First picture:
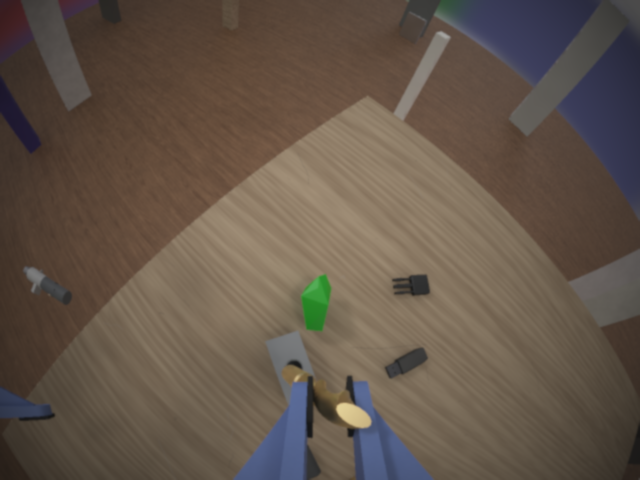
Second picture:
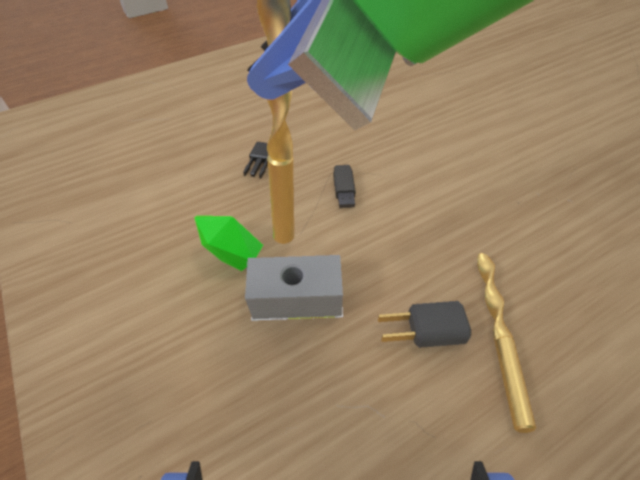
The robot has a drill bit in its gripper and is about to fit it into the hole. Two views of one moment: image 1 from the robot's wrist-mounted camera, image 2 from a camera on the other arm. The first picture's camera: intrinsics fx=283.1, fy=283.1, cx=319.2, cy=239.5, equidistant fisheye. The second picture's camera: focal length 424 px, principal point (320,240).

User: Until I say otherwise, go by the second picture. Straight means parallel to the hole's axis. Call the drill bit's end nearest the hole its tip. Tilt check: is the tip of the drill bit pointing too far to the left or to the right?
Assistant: left
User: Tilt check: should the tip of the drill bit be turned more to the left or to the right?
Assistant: right
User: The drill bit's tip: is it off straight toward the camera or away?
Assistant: Toward, by 7°.
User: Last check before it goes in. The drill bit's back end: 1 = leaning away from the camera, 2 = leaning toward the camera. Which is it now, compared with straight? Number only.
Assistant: 1
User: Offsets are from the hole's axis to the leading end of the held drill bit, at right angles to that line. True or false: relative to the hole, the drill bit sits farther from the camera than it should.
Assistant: False
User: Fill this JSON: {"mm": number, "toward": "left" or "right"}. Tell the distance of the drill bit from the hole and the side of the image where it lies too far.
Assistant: {"mm": 1.4, "toward": "left"}
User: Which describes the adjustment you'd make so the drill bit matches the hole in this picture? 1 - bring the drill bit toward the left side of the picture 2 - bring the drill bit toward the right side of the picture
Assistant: 2
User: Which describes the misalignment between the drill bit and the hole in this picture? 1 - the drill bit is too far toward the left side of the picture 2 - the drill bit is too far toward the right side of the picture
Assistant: 1
